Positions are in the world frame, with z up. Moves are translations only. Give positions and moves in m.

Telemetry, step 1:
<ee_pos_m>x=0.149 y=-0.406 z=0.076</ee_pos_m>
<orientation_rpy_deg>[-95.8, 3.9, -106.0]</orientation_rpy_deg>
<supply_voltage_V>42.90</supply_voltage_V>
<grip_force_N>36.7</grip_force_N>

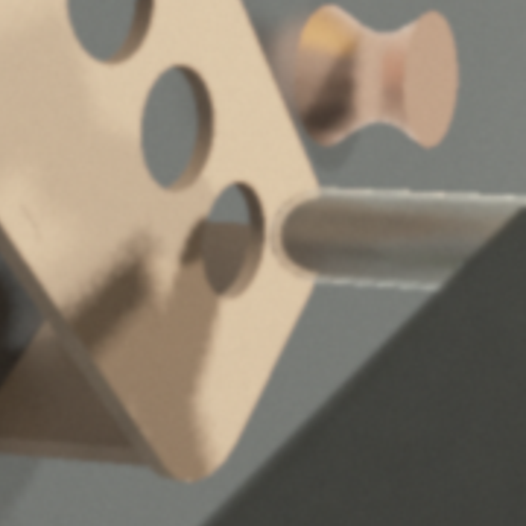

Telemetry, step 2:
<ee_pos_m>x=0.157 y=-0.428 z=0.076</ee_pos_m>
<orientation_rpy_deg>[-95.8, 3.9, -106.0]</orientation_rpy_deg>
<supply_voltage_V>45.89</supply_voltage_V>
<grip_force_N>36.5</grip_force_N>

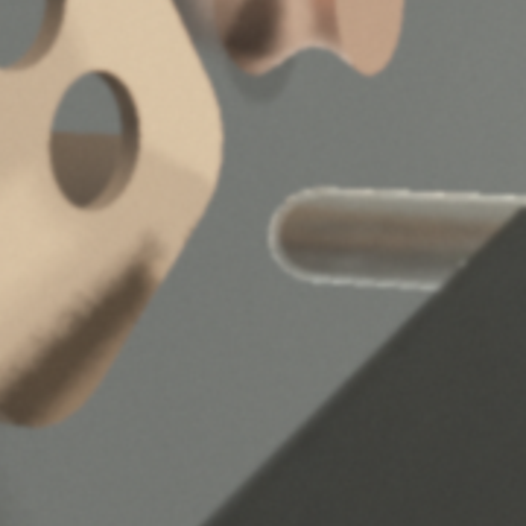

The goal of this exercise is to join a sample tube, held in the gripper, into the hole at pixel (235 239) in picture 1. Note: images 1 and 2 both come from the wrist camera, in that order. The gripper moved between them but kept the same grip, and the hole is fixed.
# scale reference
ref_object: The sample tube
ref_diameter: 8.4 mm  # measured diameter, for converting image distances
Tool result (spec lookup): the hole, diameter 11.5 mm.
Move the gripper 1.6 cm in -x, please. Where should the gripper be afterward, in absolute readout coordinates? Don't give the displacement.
x=0.141 y=-0.428 z=0.076
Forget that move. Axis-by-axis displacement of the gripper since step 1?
x=0.008 y=-0.022 z=0.000
